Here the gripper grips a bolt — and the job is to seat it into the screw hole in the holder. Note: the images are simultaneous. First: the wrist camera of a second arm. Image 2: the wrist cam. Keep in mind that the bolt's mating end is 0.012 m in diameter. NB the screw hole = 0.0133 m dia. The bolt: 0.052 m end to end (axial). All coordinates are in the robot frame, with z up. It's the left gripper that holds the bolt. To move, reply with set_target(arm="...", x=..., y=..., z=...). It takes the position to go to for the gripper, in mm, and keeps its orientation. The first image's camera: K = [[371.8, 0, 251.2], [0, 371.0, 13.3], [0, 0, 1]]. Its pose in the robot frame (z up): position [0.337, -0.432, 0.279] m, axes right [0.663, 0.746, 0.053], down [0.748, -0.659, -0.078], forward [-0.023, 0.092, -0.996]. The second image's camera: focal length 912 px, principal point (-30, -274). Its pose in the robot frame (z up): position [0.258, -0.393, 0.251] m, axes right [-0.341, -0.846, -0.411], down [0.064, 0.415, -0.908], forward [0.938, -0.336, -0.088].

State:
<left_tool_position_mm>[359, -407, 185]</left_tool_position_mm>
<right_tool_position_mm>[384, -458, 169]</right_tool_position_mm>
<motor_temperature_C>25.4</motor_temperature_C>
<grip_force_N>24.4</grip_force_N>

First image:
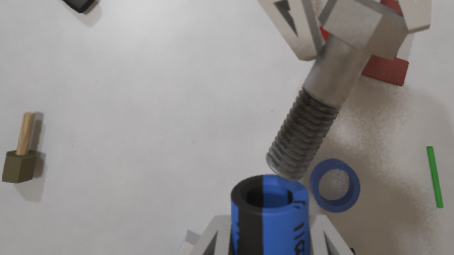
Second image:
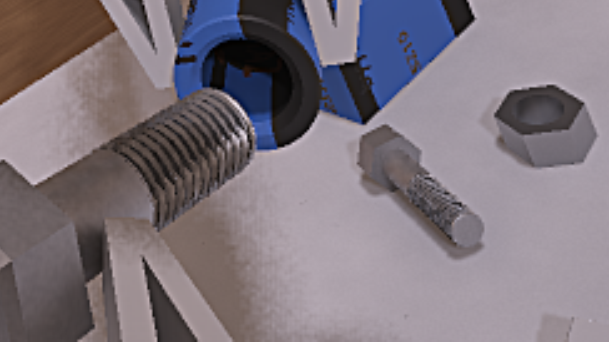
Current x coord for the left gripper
359
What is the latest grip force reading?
24.4 N
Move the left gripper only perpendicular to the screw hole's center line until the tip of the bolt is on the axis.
set_target(arm="left", x=356, y=-411, z=188)
